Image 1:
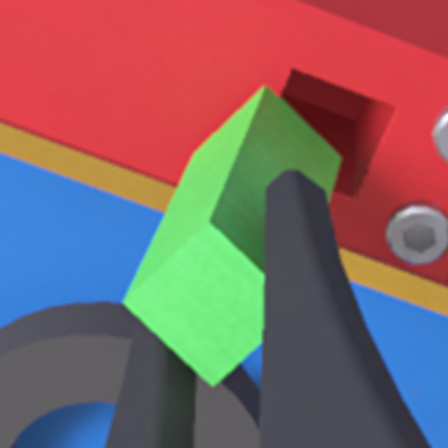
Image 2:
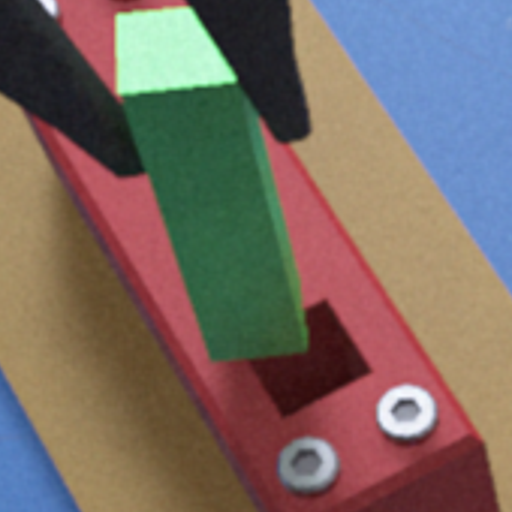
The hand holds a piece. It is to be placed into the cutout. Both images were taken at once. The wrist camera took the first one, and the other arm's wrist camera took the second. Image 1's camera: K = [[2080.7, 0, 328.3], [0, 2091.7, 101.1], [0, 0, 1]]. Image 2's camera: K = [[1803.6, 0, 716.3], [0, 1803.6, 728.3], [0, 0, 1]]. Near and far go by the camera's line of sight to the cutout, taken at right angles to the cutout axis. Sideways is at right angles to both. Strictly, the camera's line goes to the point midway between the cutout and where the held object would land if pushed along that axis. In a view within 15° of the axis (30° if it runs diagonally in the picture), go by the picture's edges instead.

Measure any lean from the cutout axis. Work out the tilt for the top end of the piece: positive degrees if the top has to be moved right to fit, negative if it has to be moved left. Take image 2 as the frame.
-4°
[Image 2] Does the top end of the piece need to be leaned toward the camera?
Yes
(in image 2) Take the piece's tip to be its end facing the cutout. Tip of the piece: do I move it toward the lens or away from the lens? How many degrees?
Away from the lens, 8°
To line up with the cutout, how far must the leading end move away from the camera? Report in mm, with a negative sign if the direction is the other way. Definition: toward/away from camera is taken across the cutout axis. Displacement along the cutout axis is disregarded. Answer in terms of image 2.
-3.9
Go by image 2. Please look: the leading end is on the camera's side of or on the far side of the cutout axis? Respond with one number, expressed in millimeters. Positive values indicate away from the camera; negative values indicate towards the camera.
3.9
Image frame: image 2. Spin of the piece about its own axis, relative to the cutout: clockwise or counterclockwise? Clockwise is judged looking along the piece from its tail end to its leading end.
clockwise
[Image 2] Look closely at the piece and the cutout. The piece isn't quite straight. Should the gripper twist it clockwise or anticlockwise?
anticlockwise
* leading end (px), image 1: (267, 155)
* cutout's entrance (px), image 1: (323, 135)
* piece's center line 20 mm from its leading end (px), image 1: (235, 239)
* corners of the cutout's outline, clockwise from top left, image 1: (293, 69), (396, 108), (353, 199), (252, 161)
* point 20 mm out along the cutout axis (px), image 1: (318, 247)
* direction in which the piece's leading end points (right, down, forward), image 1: [0.10, -0.31, 0.94]
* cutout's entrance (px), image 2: (304, 357)
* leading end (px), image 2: (256, 321)
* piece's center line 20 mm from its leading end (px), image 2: (210, 166)
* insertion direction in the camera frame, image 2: [-0.01, 0.35, 0.94]
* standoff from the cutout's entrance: 2.8 mm
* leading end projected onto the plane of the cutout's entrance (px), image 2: (262, 336)
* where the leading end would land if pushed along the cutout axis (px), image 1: (268, 141)
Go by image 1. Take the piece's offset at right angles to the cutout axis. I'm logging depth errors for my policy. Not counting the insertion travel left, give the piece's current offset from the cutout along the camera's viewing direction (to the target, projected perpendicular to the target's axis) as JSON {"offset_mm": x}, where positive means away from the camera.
{"offset_mm": 1.0}
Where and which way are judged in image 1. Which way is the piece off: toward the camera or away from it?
Away from the camera, 1.0 mm.
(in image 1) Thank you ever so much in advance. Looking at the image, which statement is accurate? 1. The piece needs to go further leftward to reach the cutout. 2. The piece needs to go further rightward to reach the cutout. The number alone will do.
2
